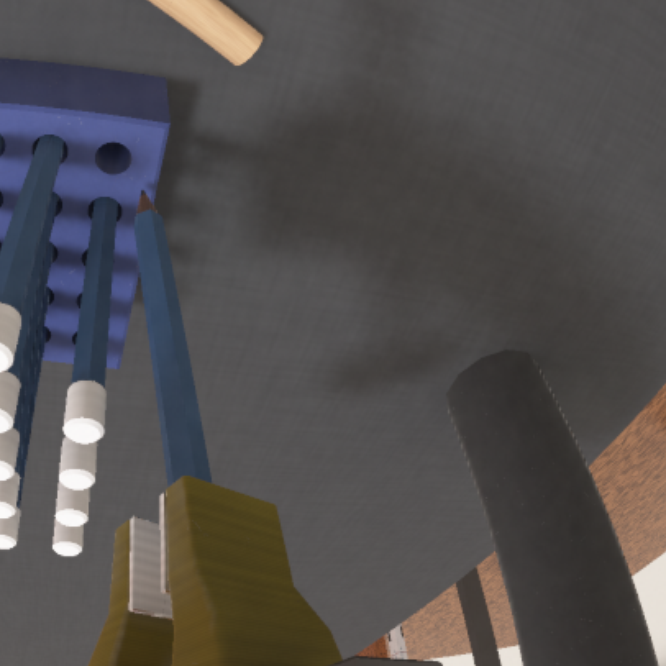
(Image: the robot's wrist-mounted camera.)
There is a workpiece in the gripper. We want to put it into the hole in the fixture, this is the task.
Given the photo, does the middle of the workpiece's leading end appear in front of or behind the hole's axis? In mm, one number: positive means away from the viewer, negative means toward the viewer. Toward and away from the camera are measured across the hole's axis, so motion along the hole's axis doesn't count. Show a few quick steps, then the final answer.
Leading end at [142, 190], hole at [113, 158]
Gap along the axis ≈ 4.6 mm
Pushed straight in, it lands at [142, 184]
Its miss has a component of 24.3 px away from the viewer
Scale that way ≈ 2.52 px/mm
Offset = 24.3 / 2.52 = 9.6 mm
Final answer: 9.6
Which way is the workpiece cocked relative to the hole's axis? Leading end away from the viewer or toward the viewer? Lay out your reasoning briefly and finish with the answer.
If it were straight, the workpiece would be seen about 29° from end-on
It's seen about 33° from end-on
Its back end leans 33 - 29 = 4° away from the viewer, so its leading end points toward the viewer
Final answer: toward
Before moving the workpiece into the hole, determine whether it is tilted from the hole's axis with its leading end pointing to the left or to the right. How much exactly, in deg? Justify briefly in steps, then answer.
Leading end at [142, 190]
50 mm back along its center line: [158, 287]
If it were straight, that would be at [142, 278]
The difference has a component of 17.6 px to the right
At about 3.57 px/mm, that's 17.6 / 3.57 = 4.9 mm
Its back end leans asin(4.9 / 50) = 6° that way, so its leading end points to the left
Final answer: left, 6°
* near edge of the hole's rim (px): [113, 142]
